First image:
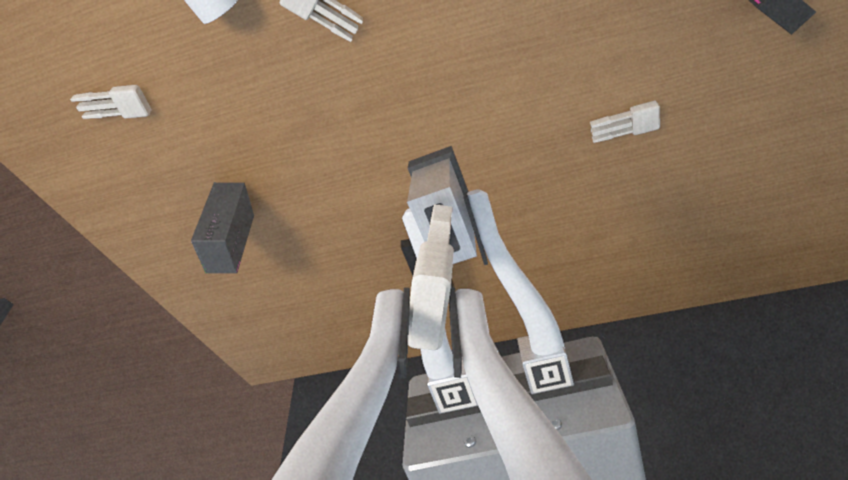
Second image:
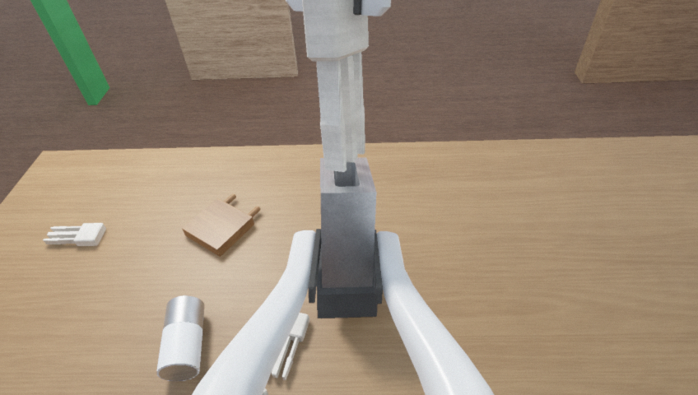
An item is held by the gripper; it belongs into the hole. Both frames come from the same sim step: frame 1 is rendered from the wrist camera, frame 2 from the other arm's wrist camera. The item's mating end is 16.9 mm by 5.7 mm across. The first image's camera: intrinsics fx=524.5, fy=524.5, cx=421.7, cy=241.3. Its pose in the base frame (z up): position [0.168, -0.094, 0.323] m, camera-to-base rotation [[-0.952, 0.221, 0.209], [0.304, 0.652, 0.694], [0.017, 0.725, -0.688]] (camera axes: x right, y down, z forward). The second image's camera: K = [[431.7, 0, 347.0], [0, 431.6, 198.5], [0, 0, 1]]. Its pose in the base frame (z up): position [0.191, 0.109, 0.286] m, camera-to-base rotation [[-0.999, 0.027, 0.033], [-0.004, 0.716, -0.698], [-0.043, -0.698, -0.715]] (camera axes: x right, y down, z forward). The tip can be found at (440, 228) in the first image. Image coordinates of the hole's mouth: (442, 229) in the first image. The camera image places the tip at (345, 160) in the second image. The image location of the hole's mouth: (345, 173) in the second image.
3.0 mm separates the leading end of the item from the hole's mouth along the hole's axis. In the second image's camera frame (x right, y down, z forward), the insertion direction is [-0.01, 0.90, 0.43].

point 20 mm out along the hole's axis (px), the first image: (442, 259)
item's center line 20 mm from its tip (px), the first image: (435, 260)
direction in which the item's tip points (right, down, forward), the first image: [0.10, -0.47, 0.88]
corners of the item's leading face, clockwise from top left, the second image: (324, 169), (347, 150), (365, 152), (344, 172)
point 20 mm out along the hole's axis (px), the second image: (346, 100)
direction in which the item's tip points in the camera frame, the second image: [0.05, 0.90, 0.44]
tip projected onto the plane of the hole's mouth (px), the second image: (345, 170)
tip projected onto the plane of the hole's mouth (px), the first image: (440, 224)

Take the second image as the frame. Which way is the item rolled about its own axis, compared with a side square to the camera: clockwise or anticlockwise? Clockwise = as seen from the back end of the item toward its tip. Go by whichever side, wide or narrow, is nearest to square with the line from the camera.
clockwise

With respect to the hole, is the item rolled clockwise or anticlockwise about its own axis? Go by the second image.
clockwise

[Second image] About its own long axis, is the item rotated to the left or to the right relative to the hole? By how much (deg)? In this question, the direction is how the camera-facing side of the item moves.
27 degrees left

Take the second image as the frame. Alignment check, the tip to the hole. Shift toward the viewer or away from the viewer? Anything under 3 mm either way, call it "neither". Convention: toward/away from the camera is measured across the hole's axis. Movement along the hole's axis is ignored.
neither

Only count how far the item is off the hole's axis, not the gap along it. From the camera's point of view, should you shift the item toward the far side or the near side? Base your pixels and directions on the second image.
The near side

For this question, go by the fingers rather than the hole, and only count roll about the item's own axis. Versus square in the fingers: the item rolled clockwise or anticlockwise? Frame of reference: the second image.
clockwise

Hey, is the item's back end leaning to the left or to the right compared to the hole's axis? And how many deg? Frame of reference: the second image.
4 degrees left

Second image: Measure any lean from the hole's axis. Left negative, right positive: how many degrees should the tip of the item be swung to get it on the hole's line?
-4°

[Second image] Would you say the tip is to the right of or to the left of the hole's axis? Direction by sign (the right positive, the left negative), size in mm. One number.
0.0

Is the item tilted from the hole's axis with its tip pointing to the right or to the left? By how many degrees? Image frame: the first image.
3 degrees right

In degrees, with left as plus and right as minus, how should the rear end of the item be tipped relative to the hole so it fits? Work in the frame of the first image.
-3°
